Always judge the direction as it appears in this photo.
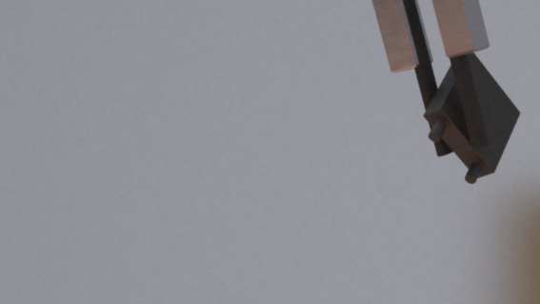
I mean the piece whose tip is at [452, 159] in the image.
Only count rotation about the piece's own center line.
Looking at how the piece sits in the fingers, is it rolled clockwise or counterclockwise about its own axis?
Counterclockwise

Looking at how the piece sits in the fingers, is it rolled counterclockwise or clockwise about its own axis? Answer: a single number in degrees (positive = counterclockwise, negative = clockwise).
9
